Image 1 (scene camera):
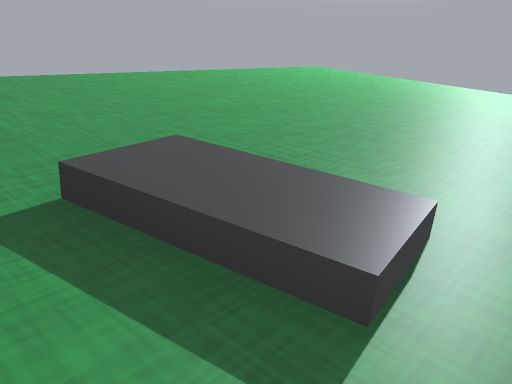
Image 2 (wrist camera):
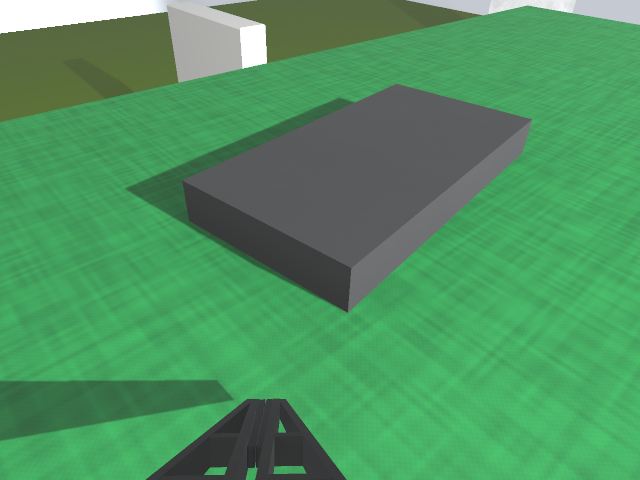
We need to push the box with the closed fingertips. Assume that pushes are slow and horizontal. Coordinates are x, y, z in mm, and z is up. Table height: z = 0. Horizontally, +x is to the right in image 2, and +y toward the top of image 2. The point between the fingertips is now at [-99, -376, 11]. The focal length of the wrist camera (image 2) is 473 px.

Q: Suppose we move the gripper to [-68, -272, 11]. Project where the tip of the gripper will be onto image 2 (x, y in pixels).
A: [355, 206]

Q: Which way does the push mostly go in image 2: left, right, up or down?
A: up

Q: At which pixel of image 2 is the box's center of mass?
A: [379, 164]

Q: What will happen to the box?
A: It slides along with almost no turn.

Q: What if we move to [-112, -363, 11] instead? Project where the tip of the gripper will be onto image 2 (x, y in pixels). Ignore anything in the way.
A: [224, 368]

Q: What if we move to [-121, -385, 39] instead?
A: [156, 368]

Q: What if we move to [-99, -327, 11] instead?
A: [278, 286]

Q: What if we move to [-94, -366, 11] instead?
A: [285, 377]

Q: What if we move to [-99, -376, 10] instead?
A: [266, 409]
